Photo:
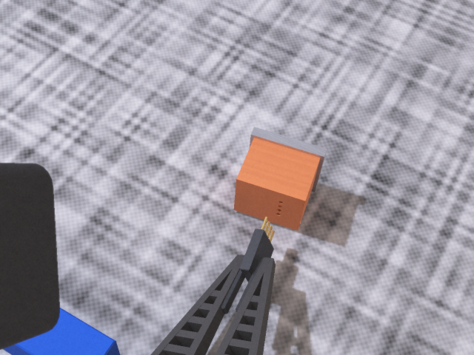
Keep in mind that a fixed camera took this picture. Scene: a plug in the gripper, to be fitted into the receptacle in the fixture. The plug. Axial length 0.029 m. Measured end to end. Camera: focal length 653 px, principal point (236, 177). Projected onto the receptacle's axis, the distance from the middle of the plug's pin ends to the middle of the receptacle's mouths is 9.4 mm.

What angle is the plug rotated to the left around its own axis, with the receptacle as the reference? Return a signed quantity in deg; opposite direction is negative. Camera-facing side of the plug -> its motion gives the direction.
23
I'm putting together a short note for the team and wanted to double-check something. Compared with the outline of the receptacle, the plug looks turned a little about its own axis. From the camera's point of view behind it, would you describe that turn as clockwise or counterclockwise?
Counterclockwise
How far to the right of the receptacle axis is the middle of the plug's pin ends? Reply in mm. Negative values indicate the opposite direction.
-1.5
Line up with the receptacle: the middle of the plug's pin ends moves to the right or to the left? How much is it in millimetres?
right, 1.5 mm
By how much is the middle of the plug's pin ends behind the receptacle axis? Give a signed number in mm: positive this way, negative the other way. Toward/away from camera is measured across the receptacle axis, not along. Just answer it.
0.3
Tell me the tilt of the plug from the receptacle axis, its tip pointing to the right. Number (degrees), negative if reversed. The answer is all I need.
0
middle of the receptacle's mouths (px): (279, 208)
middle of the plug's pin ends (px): (270, 224)
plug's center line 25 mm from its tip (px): (252, 271)
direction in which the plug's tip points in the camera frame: [0.33, -0.77, 0.54]
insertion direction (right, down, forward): [0.33, -0.77, 0.54]
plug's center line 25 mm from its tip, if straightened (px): (252, 271)
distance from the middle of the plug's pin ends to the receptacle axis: 1.5 mm
